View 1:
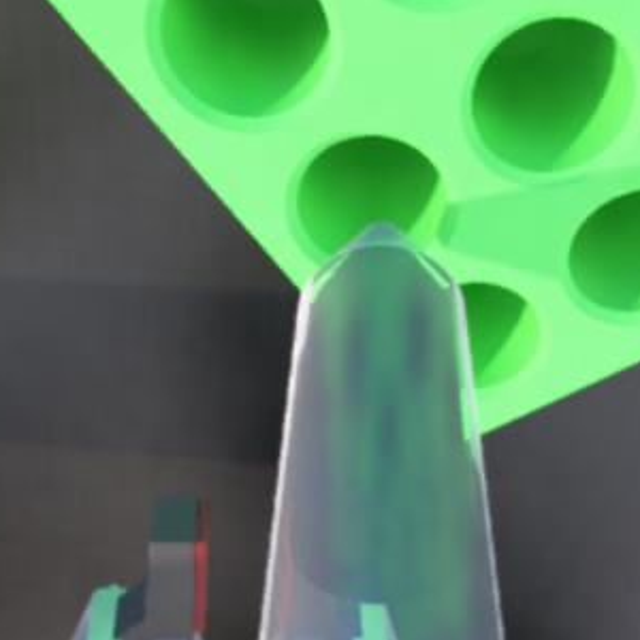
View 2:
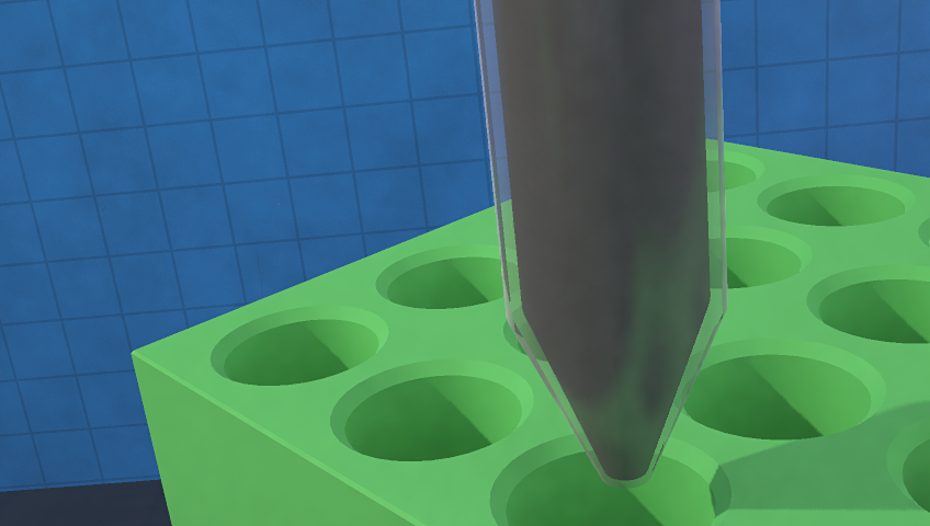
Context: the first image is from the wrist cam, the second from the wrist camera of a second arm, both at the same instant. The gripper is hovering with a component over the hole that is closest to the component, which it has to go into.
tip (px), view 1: (381, 237)
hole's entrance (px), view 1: (371, 210)
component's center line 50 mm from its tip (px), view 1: (381, 428)
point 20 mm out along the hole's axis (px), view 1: (370, 271)
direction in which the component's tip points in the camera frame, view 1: [0.00, -0.63, 0.78]
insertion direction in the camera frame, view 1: [0.00, -0.63, 0.78]
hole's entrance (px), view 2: (608, 491)
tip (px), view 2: (626, 473)
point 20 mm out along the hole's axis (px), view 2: (599, 356)
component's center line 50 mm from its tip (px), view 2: (601, 94)
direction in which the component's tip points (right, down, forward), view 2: [0.11, 0.92, 0.37]
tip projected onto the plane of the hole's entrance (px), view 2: (628, 501)
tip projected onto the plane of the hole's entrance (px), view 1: (381, 225)
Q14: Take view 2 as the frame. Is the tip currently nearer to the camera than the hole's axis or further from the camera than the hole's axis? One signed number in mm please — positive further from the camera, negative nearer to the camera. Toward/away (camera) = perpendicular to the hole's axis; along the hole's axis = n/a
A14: -2.6
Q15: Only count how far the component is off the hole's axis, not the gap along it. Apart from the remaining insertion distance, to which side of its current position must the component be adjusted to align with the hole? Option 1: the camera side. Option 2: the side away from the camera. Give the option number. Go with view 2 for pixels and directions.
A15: 2
